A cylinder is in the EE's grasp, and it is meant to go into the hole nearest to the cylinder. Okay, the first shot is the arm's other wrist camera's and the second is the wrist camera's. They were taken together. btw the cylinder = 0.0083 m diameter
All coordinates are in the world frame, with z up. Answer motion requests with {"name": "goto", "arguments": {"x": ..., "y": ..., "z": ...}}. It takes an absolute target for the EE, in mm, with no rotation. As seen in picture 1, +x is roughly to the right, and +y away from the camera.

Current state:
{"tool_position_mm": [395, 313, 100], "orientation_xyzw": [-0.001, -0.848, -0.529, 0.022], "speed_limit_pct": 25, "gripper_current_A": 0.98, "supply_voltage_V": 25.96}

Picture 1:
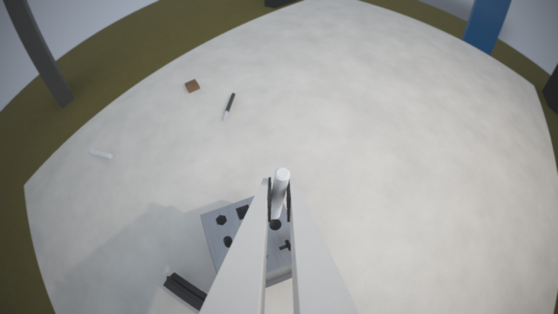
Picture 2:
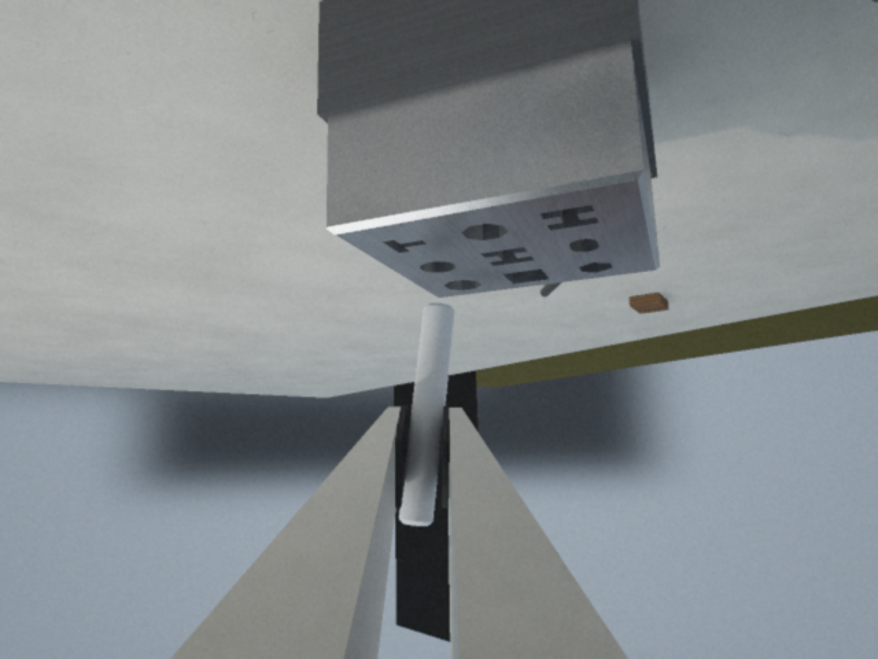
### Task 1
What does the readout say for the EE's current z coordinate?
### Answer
100
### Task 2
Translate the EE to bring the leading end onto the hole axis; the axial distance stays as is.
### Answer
{"name": "goto", "arguments": {"x": 395, "y": 309, "z": 100}}
